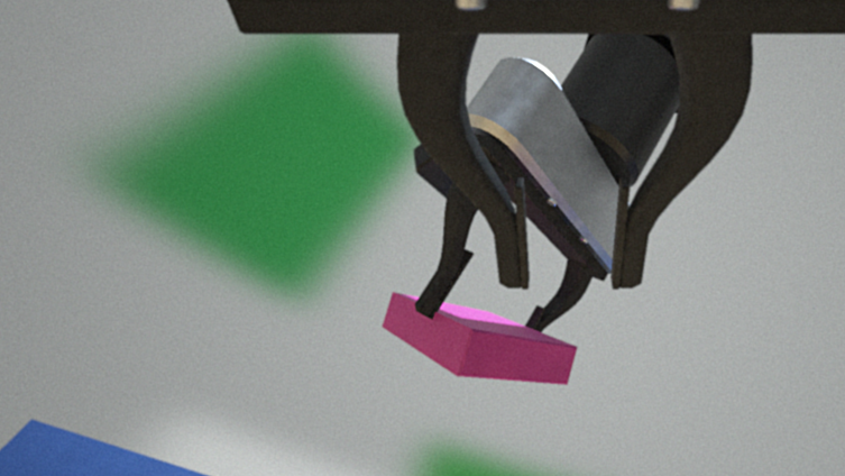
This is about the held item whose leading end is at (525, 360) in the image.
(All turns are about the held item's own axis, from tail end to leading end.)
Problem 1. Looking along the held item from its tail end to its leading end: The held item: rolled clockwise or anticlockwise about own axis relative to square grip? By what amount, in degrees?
15.6° clockwise

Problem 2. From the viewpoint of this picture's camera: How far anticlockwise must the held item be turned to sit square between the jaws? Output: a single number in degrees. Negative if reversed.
-15.6
